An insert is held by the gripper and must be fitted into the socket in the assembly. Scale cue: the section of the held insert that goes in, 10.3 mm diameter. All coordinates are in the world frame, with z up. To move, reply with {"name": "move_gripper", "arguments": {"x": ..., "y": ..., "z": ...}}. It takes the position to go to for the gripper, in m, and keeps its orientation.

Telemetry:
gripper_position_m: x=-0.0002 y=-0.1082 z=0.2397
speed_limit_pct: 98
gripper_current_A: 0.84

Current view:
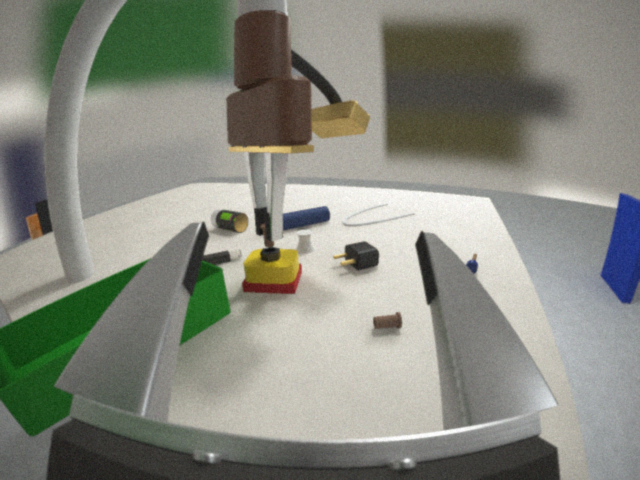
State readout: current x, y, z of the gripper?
x=-0.0002 y=-0.1082 z=0.2397

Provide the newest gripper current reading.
0.84 A

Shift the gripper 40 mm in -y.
{"name": "move_gripper", "arguments": {"x": -0.0002, "y": -0.1482, "z": 0.2397}}
